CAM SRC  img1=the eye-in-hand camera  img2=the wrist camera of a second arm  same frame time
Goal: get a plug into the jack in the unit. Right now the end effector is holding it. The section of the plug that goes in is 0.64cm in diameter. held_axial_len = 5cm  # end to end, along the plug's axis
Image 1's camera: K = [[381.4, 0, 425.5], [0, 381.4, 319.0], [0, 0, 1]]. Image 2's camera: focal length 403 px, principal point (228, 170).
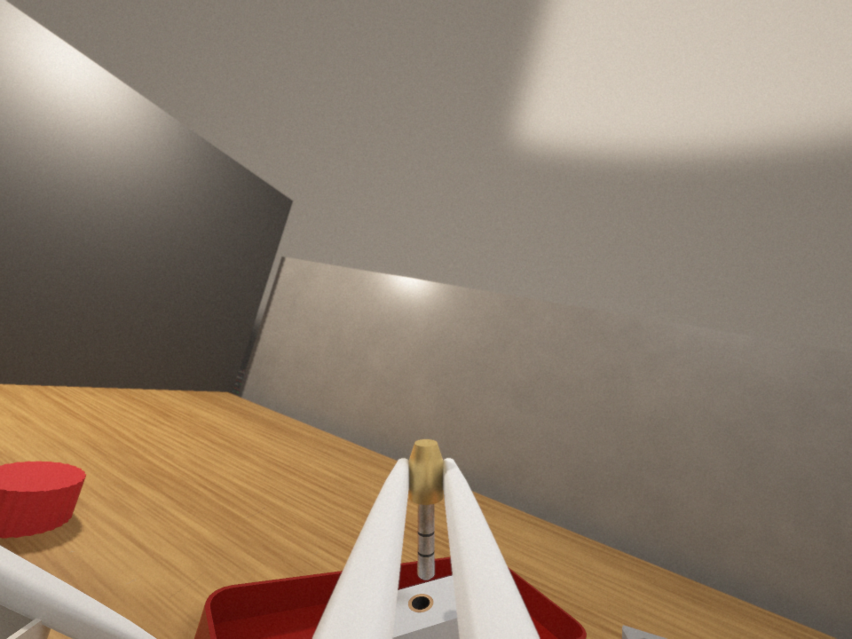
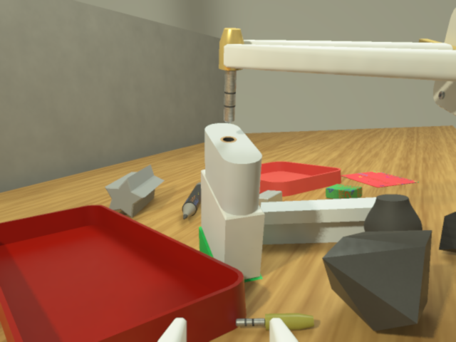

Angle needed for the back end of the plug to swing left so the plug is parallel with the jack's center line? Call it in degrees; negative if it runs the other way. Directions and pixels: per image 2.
+1
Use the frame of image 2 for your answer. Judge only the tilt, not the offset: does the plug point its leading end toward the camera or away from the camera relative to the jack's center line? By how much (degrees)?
toward, 4 degrees
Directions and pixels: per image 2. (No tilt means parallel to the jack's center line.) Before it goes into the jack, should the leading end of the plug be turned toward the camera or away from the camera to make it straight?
away
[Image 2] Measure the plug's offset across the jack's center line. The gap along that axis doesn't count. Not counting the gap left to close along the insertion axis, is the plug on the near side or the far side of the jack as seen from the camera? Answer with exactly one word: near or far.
far
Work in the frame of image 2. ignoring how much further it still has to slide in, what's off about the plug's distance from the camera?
it's too far
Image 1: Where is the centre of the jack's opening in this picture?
(420, 602)
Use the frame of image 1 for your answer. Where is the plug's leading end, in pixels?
(426, 576)
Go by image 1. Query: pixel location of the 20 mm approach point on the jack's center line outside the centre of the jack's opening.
(417, 549)
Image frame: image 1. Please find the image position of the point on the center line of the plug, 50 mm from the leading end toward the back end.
(426, 443)
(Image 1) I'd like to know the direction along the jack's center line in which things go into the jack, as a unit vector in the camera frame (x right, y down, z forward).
[0.06, 1.00, -0.01]
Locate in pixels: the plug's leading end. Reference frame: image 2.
(229, 121)
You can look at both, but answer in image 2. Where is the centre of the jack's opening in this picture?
(228, 139)
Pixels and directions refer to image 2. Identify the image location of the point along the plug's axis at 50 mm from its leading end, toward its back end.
(232, 29)
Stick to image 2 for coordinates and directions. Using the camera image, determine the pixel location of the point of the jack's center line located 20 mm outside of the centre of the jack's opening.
(229, 106)
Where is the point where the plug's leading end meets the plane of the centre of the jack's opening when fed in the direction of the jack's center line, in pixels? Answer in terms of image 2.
(228, 137)
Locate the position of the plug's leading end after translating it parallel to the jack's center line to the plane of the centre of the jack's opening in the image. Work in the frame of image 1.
(427, 602)
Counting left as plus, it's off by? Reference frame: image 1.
-3 mm
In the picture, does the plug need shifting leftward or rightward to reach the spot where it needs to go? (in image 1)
It needs shifting leftward.
